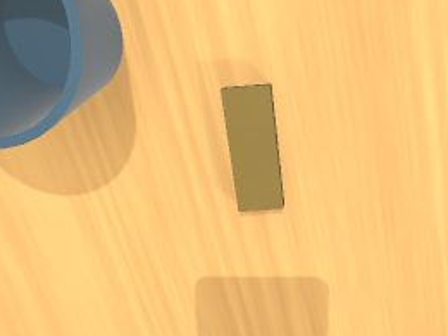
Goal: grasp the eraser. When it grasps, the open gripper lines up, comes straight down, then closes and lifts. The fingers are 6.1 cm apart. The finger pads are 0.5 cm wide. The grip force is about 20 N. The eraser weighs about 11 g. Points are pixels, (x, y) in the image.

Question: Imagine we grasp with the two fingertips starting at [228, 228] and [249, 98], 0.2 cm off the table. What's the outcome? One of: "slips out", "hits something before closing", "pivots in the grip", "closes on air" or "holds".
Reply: hits something before closing
